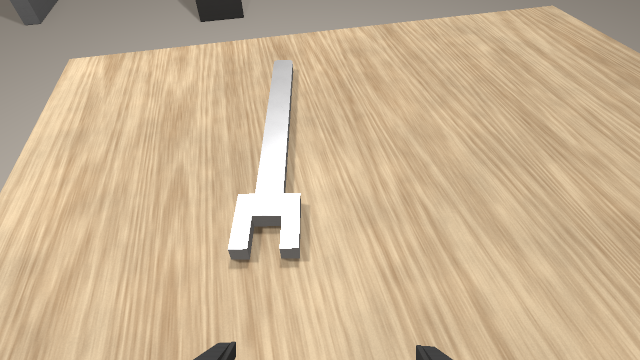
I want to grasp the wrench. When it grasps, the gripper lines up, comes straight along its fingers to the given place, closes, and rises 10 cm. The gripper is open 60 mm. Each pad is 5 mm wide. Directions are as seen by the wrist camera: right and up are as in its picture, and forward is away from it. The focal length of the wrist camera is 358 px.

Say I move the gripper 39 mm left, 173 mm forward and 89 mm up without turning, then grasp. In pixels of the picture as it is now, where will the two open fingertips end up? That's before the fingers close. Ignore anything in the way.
(238, 140) and (311, 141)

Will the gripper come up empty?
No.

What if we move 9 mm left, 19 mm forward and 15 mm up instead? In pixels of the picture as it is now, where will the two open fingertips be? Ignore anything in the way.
(224, 286) and (379, 288)

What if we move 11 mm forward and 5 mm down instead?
(243, 348) and (407, 351)

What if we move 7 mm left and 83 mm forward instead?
(257, 280) and (363, 281)
